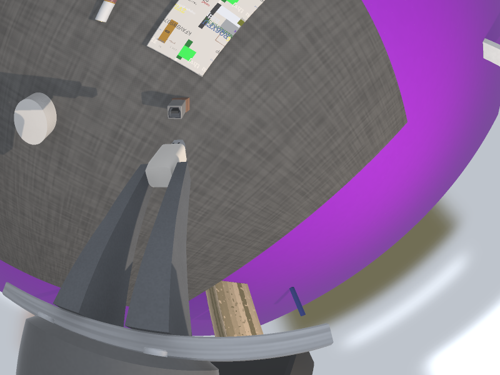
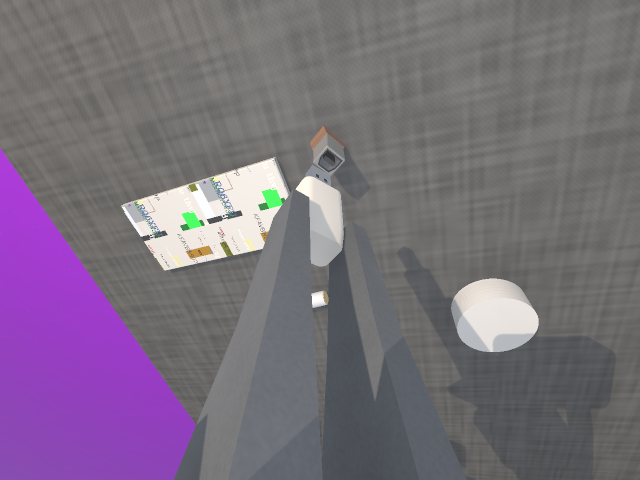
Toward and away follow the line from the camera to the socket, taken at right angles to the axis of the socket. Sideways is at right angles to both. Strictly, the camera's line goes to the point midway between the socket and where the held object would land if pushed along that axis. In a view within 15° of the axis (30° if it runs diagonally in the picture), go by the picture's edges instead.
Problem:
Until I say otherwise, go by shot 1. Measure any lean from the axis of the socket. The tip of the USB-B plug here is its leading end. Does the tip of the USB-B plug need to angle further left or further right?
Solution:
Further left
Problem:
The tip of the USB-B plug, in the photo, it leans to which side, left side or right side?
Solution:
right
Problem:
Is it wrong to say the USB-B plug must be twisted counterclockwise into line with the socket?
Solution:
Yes
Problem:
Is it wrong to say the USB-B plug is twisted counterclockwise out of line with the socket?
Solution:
No
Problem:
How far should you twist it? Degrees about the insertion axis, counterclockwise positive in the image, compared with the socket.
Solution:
-6
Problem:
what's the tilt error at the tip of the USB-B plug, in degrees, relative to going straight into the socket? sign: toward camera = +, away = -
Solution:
-2°
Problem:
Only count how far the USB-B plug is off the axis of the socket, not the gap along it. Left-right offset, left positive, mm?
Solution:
-14.2 mm
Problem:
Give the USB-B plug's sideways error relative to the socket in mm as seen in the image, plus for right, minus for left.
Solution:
+14.2 mm
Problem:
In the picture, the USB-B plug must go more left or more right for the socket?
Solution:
More left
